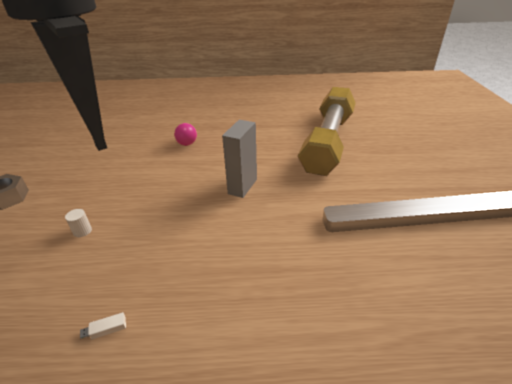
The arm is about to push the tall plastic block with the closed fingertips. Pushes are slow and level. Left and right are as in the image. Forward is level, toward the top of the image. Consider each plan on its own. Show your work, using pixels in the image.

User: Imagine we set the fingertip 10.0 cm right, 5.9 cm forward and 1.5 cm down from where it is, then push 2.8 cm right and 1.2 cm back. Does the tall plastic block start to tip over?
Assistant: Center of mass: [241, 159]
Path: [215, 130] to [239, 135]
The push is 6.9 cm up, and the edge of the base is 1.0 cm past the center of mass.
Tipping takes table friction over about 0.1, and most tables have more.
Answer: Yes

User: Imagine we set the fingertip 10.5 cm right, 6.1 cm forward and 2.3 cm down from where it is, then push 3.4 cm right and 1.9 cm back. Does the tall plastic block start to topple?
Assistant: Center of mass: [241, 159]
Path: [220, 136] to [249, 144]
The push is 6.1 cm up, and the edge of the base is 1.0 cm past the center of mass.
Tipping takes table friction over about 0.2, and most tables have more.
Answer: Yes.
